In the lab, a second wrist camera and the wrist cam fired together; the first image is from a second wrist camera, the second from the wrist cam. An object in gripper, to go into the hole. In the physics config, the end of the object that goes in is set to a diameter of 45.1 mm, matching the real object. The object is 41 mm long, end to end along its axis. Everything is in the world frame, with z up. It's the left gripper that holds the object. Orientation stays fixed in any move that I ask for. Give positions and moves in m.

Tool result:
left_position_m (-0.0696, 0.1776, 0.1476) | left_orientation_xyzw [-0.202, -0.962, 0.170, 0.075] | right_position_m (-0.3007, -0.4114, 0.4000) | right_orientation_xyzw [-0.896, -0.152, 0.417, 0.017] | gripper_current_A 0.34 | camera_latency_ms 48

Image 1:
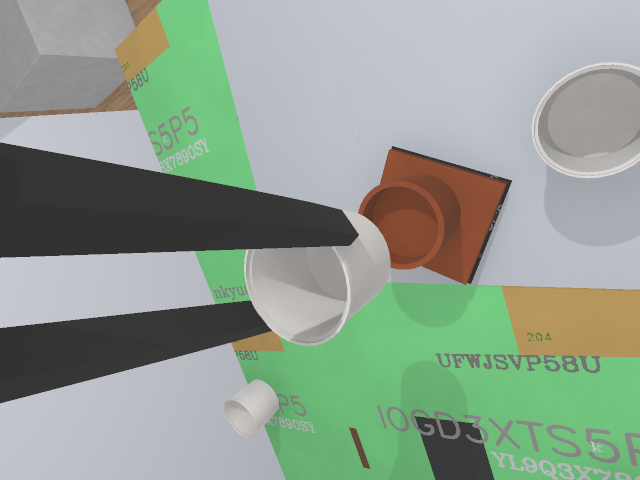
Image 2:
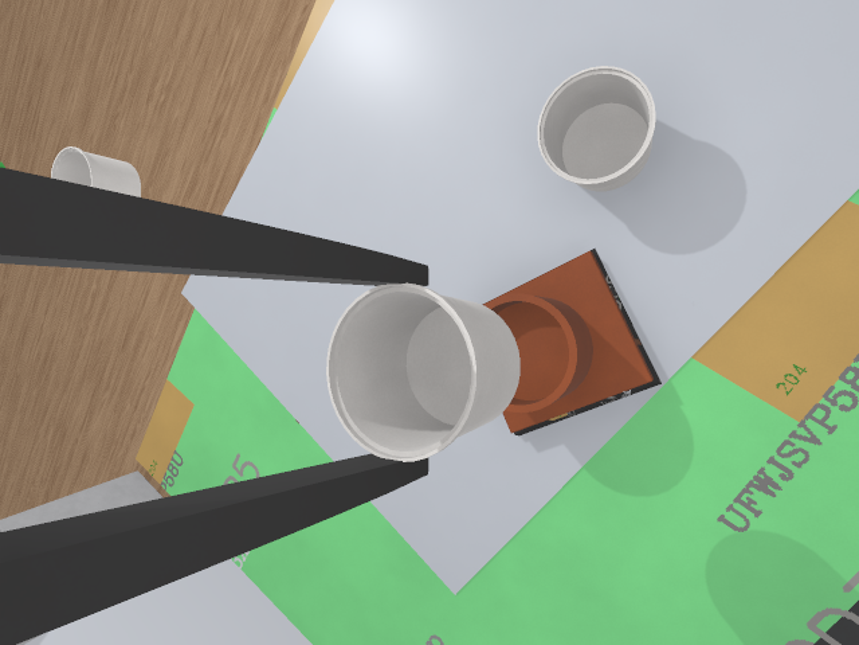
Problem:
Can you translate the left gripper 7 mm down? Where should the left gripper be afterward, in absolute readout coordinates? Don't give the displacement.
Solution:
(-0.0696, 0.1776, 0.1406)
